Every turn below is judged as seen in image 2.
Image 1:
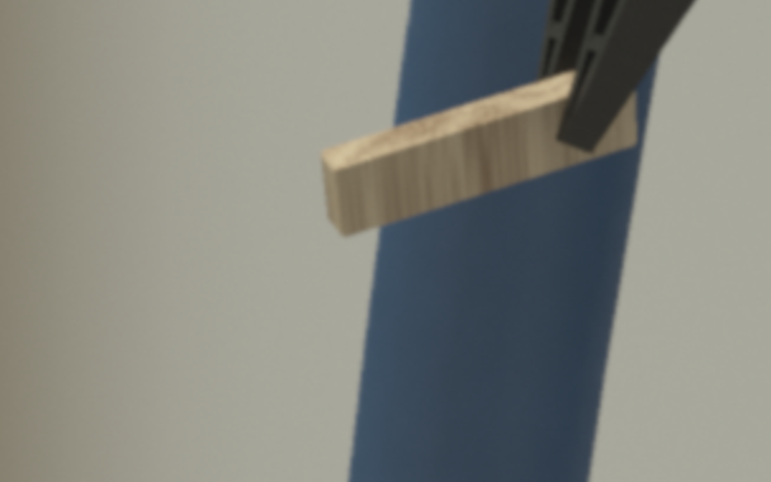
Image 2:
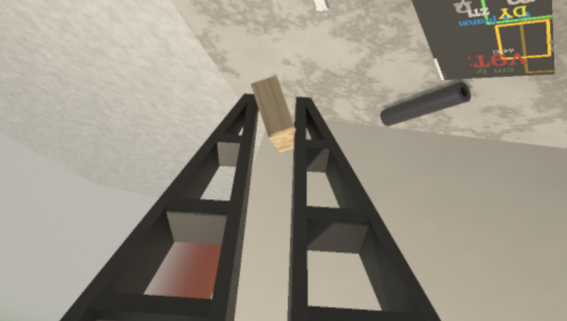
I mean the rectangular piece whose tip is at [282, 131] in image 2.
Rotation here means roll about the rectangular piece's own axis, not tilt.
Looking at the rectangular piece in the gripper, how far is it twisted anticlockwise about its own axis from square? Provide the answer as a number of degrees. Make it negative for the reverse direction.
+22
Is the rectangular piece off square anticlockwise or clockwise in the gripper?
Anticlockwise
